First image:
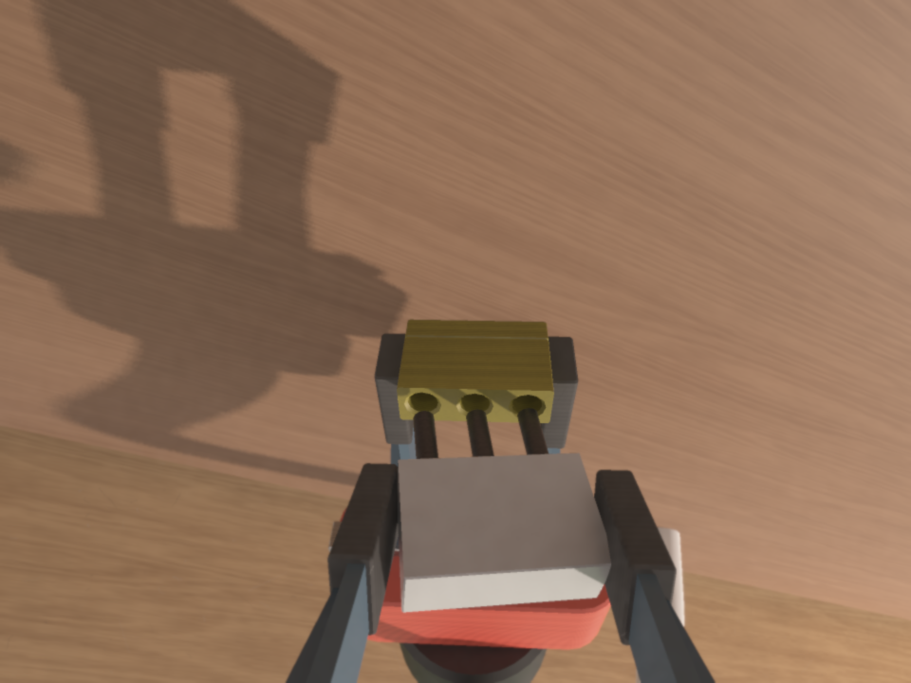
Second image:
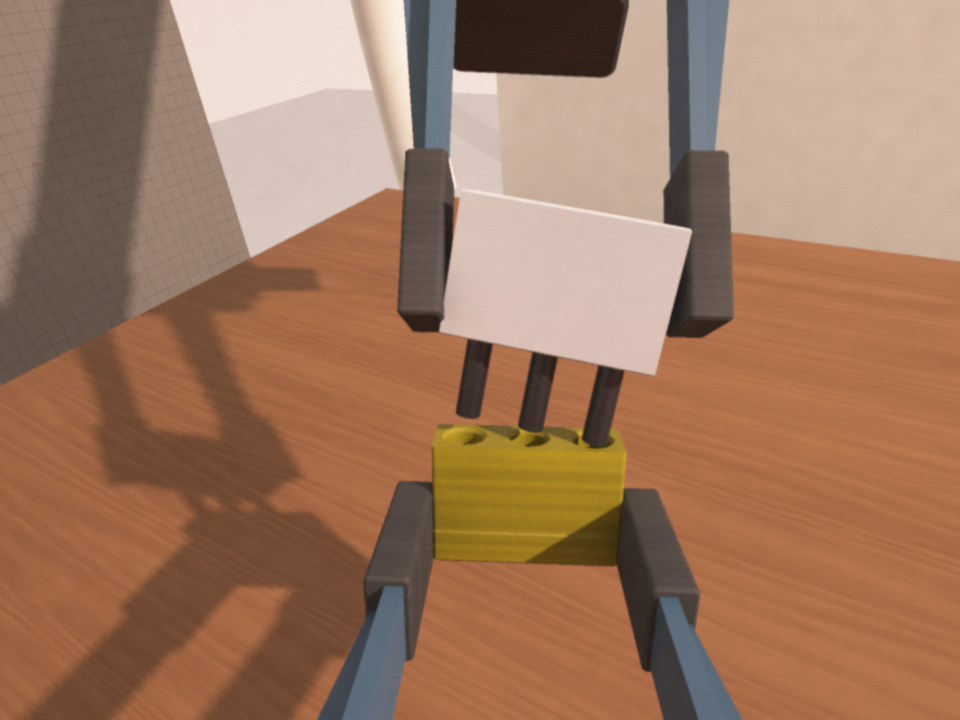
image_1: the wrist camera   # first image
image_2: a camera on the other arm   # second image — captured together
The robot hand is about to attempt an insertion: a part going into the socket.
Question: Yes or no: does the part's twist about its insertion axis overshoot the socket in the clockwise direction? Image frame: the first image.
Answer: Yes
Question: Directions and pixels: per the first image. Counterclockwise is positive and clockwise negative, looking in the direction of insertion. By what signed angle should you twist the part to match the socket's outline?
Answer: +6°
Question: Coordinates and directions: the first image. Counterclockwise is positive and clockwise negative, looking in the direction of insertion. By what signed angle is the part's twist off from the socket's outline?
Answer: -6°
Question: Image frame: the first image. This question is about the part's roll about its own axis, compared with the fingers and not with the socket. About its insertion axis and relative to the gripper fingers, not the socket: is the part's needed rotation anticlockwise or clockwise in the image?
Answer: anticlockwise
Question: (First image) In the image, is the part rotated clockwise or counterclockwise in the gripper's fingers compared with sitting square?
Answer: clockwise
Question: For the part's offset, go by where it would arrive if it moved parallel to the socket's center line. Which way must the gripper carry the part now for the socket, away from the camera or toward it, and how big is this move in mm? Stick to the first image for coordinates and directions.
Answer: Toward the camera, 0.8 mm.
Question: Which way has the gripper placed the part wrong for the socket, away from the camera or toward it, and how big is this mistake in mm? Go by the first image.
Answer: Away from the camera, 0.8 mm.
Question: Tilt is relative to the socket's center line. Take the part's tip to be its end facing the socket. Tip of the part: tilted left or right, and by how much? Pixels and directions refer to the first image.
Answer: Left by 9°
